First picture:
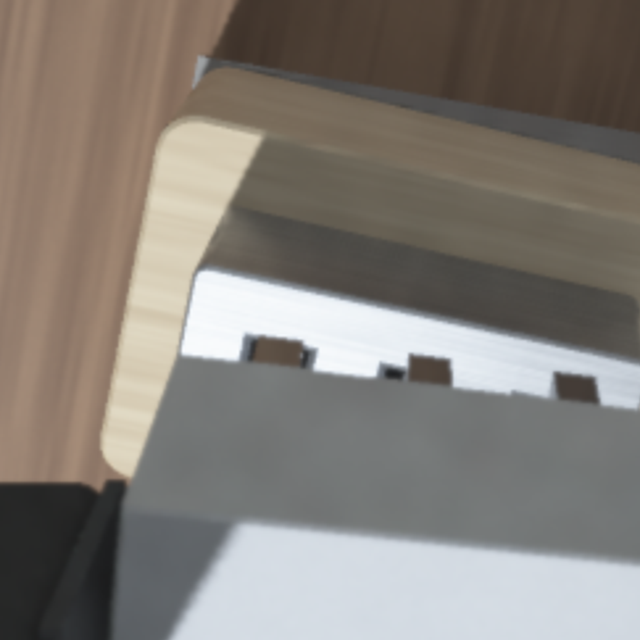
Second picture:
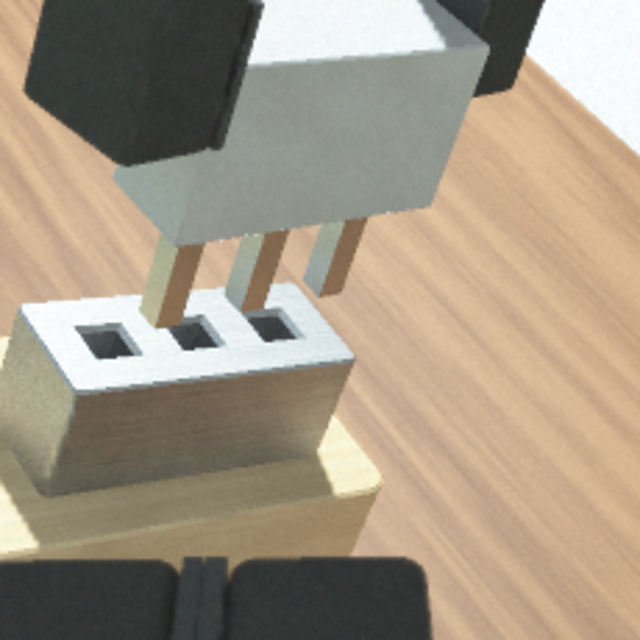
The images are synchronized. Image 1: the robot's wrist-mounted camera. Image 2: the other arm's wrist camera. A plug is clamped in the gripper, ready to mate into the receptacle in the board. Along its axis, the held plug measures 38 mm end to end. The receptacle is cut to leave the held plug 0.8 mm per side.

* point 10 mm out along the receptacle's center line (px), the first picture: (401, 452)
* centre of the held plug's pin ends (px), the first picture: (427, 375)
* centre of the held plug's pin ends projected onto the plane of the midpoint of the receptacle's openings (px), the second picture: (218, 370)
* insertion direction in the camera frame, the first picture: [-0.08, -0.32, 0.95]

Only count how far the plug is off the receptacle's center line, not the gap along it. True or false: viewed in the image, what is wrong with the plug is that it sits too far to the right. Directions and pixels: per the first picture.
True

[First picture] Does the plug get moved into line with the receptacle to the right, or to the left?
left
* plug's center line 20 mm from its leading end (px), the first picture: (424, 492)

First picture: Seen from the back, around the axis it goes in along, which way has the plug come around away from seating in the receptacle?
Counterclockwise
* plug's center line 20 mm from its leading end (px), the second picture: (288, 162)

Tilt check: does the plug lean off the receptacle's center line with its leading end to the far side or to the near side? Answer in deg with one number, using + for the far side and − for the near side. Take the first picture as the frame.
0
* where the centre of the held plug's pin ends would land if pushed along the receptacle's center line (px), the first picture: (432, 326)
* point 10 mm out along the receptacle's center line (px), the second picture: (216, 268)
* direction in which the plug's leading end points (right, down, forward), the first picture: [-0.11, -0.33, 0.94]
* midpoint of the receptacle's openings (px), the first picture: (407, 401)

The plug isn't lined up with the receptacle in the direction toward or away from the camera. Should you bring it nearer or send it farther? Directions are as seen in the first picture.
Farther

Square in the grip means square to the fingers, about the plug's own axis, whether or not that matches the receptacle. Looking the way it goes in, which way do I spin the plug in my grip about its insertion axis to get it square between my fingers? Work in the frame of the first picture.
Counterclockwise
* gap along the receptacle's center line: 11 mm
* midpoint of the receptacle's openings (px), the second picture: (193, 332)
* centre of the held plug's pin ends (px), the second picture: (243, 301)

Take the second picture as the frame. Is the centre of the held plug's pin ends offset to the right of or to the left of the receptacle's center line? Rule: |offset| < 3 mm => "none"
right

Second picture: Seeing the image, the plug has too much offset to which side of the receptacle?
The right
